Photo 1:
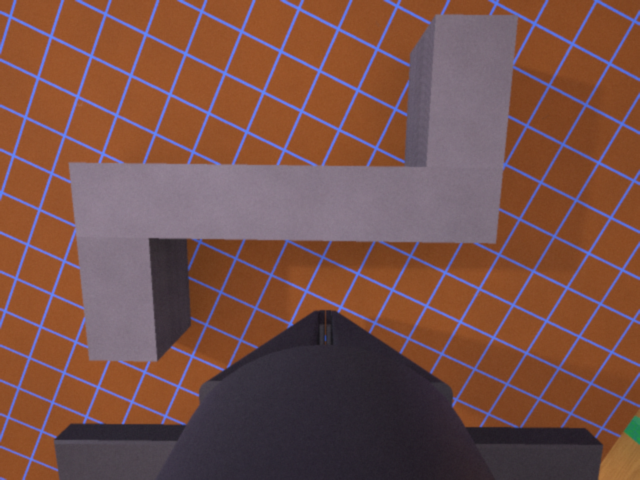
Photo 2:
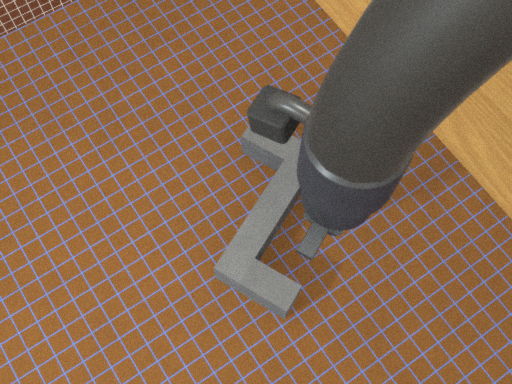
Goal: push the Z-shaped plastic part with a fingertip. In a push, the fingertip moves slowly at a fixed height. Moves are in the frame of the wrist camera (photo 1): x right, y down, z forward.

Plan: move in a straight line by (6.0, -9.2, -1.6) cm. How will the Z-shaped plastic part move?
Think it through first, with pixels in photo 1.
The push goes from (325, 324) to (481, 95).
In photo 1, it goes mostly up.
The center of mass is at (289, 200).
The push's line passes right of the center of mass.
Pushing up, right of the center of mass, turns it counterclockwise.
Answer: It slides, and turns counterclockwise by about 30° (seen from above).

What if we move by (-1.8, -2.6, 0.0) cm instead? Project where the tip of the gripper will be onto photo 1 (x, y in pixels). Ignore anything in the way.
(283, 264)
